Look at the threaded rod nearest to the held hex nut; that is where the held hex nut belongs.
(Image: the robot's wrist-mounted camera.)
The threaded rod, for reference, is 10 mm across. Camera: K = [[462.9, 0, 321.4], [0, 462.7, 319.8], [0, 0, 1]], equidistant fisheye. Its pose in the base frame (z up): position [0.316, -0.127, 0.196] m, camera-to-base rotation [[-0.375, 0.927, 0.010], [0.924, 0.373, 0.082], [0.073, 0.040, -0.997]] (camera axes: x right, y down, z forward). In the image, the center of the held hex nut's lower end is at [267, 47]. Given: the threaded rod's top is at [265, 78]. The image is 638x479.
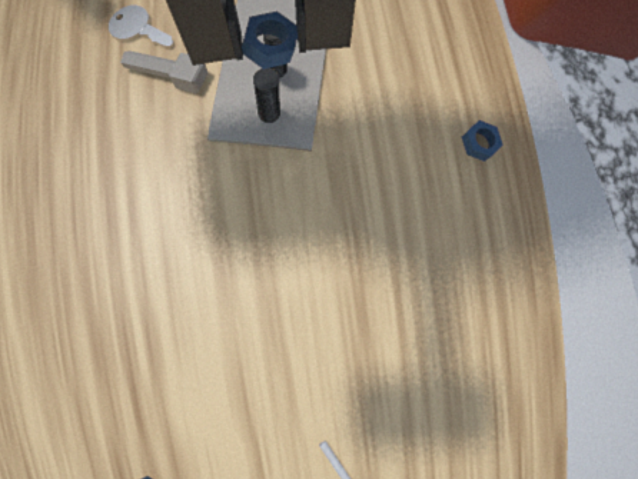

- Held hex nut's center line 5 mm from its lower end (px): [270, 38]
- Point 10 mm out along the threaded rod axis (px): [264, 65]
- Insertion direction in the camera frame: [-0.07, -0.04, 1.00]
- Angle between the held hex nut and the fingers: 14 degrees
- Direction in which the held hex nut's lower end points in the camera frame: [-0.25, 0.01, 0.97]
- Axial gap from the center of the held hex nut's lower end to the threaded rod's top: 24 mm
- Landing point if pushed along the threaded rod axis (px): [270, 79]
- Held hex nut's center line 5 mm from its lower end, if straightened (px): [267, 39]

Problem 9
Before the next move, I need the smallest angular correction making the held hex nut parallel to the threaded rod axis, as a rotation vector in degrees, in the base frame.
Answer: [8, 6, 0]

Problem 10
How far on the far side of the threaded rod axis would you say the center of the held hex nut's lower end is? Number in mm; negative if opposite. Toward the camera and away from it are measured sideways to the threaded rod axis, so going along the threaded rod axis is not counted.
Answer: -1

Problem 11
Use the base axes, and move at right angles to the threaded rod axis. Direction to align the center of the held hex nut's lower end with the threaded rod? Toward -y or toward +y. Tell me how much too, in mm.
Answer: 2 mm -y

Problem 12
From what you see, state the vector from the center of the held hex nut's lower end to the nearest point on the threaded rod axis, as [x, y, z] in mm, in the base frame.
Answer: [0.1, -1.6, 0.0]

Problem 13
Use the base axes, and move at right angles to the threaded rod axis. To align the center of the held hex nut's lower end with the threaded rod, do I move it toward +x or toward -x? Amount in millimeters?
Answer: 0 mm

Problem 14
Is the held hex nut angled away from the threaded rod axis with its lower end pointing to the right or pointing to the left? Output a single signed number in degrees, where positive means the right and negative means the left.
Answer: -10

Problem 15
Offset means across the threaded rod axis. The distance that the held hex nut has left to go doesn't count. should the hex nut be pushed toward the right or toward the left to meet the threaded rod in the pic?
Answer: toward the left

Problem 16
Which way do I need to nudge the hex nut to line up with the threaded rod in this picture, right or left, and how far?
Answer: Left, 1 mm
